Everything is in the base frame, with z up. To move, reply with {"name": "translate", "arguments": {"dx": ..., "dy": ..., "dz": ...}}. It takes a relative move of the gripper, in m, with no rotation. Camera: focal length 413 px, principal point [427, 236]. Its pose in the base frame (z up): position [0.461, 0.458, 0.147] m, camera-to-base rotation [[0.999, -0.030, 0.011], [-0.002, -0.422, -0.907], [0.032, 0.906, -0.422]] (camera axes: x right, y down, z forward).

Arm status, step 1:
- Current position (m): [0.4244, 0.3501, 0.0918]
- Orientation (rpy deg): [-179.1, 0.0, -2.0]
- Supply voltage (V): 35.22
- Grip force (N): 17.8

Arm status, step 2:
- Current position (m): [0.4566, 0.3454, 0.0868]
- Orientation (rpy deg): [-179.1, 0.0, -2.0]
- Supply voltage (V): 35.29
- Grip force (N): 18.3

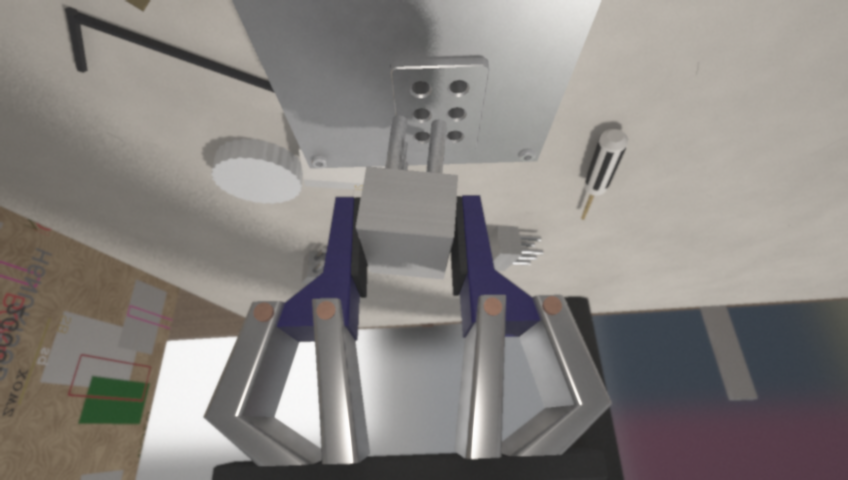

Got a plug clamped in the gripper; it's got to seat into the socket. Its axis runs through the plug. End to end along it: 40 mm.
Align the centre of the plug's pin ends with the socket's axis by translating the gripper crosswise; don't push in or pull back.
{"name": "translate", "arguments": {"dx": 0.0072, "dy": 0.0001, "dz": 0.0000}}
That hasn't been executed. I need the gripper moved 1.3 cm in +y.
{"name": "translate", "arguments": {"dx": 0.0000, "dy": 0.0130, "dz": 0.0000}}
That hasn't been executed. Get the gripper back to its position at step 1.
{"name": "translate", "arguments": {"dx": -0.0322, "dy": 0.0047, "dz": 0.0050}}
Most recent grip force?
18.3 N
